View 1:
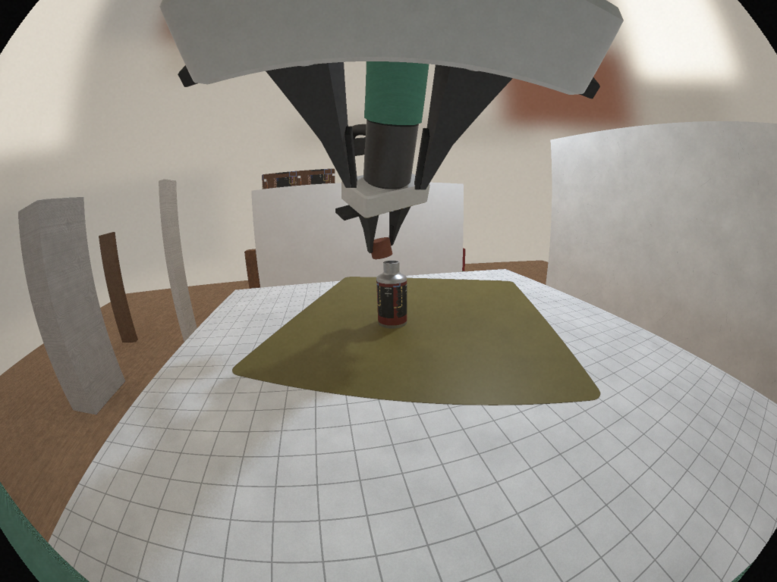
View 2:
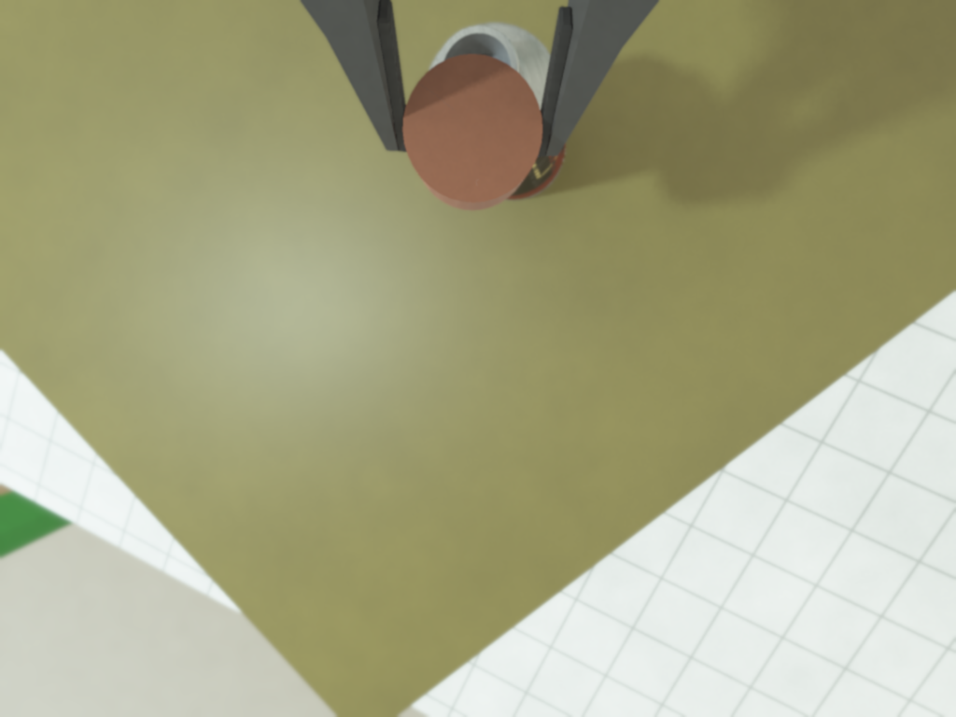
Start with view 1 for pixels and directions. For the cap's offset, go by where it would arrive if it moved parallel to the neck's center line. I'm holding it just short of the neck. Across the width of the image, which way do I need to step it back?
To the right.

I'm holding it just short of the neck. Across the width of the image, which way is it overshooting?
To the left.

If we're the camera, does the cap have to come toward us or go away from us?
toward us

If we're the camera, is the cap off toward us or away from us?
away from us

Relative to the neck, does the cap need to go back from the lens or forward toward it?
Forward toward the lens, 15.5 mm.

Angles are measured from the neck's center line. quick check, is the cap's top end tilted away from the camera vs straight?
no

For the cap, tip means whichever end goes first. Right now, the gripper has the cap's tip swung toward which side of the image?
Right

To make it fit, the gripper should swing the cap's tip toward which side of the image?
Left

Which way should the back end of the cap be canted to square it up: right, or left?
It should be canted right.
